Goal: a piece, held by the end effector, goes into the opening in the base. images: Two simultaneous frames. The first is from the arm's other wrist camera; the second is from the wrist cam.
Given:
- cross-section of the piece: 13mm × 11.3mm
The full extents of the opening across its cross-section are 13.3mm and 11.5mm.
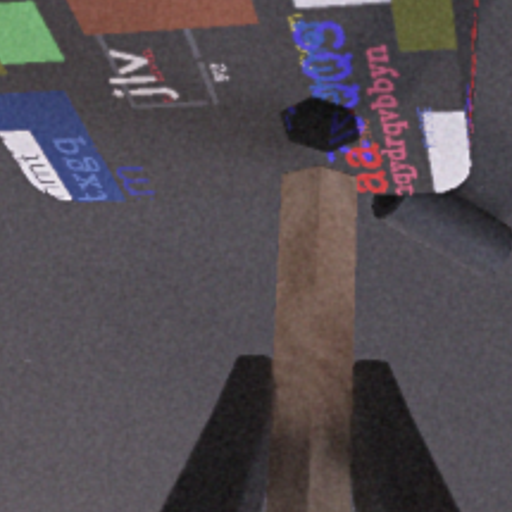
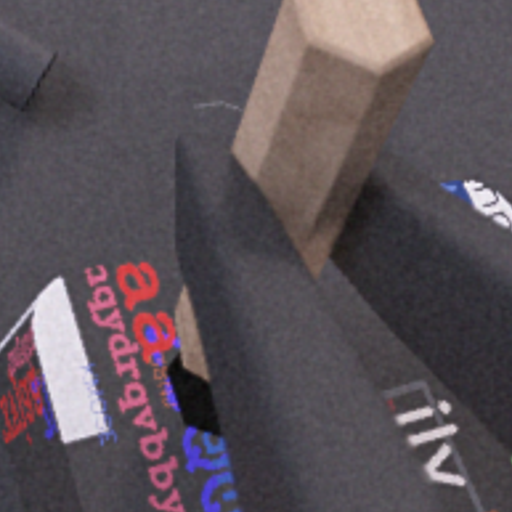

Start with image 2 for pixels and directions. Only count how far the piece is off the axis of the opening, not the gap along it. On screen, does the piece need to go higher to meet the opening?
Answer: No
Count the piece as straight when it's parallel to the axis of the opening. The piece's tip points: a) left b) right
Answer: b
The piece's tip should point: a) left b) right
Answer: a
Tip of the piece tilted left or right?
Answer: Right
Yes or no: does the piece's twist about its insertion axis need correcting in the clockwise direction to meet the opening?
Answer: No
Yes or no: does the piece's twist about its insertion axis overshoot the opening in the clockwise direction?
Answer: Yes
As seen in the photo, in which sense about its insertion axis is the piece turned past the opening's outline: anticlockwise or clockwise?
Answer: clockwise
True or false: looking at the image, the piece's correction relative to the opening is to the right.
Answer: True
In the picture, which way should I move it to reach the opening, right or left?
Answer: right
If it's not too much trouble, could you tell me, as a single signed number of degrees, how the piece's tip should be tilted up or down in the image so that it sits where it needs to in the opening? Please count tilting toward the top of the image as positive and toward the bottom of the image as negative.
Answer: +12°
